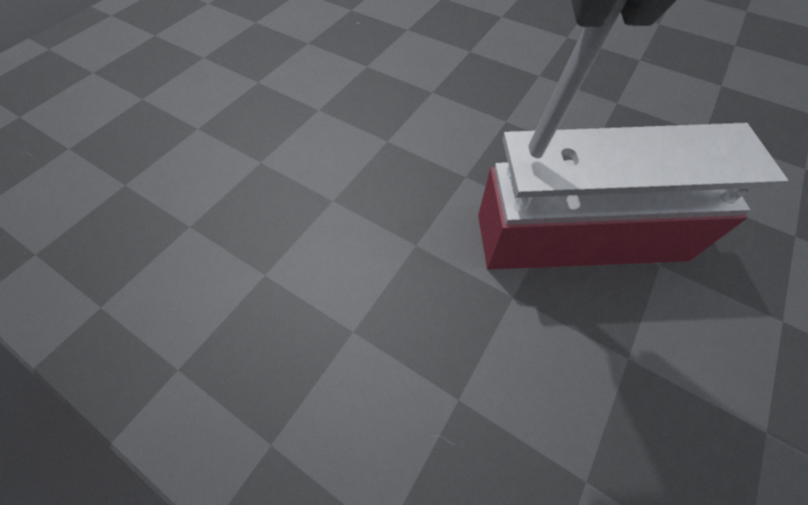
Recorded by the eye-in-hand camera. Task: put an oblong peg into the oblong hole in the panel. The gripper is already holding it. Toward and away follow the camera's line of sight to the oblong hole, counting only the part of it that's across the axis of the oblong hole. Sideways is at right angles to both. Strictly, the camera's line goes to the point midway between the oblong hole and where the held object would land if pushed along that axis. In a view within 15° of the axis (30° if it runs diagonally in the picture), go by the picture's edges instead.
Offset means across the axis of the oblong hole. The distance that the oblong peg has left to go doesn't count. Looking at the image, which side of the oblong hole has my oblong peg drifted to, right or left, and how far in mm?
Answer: Left, 10.9 mm

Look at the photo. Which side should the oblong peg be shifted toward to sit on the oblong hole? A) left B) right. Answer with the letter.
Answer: B

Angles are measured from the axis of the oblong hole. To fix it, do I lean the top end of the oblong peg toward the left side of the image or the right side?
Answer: Left side

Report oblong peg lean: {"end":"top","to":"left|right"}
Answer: {"end":"top","to":"right"}

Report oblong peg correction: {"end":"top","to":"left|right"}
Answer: {"end":"top","to":"left"}

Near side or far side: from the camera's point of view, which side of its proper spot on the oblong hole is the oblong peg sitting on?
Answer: Near side

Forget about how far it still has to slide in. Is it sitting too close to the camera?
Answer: Yes

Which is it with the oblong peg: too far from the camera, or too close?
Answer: Too close to the camera, 8.7 mm.
